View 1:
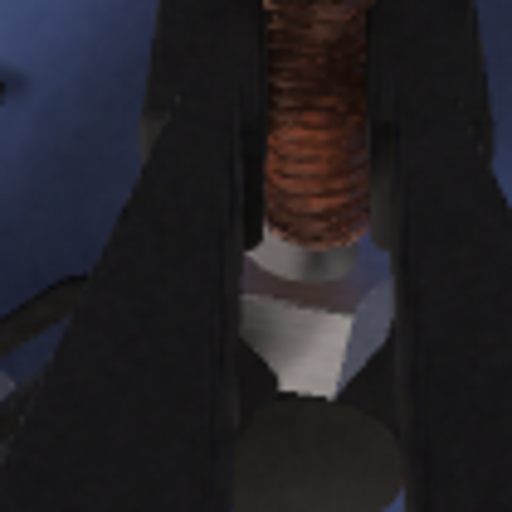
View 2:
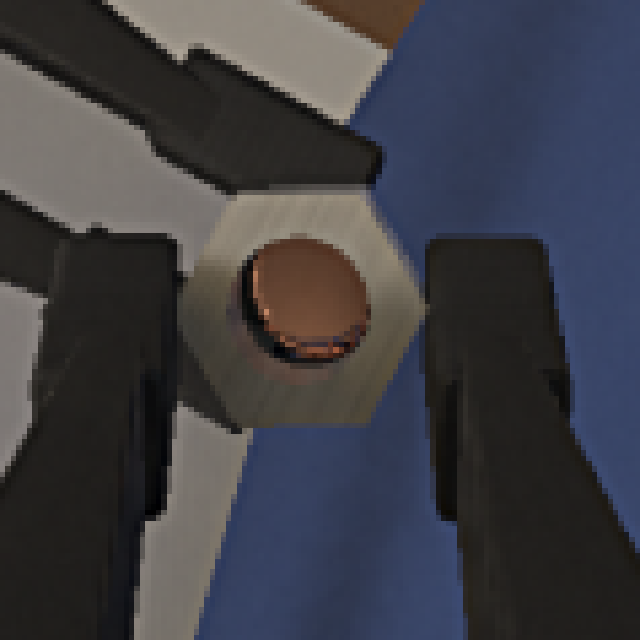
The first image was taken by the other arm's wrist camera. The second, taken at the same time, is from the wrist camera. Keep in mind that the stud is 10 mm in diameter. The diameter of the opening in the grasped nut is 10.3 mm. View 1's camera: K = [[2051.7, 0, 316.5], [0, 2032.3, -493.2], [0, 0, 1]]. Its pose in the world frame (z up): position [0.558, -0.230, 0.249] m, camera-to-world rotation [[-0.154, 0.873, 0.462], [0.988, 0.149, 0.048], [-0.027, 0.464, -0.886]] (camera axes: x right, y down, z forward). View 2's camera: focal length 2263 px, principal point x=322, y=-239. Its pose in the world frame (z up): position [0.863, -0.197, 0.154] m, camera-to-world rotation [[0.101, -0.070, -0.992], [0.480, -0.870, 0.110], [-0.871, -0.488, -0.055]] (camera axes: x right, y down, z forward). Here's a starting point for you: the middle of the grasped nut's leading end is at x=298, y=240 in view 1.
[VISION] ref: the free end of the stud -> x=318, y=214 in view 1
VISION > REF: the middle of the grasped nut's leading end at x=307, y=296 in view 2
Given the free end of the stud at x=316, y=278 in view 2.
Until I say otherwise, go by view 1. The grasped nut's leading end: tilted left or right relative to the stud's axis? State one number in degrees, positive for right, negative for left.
11
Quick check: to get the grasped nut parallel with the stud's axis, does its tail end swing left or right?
Right
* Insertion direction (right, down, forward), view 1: [0.00, -0.96, -0.29]
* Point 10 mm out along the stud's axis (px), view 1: x=318, y=314
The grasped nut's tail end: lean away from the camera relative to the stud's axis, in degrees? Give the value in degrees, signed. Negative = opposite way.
1
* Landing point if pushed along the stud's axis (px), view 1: x=298, y=213
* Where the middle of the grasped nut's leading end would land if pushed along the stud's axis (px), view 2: x=307, y=299
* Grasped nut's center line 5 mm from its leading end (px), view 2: x=302, y=304
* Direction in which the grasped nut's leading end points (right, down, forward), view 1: [0.20, -0.93, -0.30]
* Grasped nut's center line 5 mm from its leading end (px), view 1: x=287, y=288
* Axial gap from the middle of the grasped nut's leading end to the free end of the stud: 3 mm
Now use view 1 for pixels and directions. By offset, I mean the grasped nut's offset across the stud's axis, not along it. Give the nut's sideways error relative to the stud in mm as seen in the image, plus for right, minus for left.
-2 mm
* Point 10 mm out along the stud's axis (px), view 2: x=317, y=267
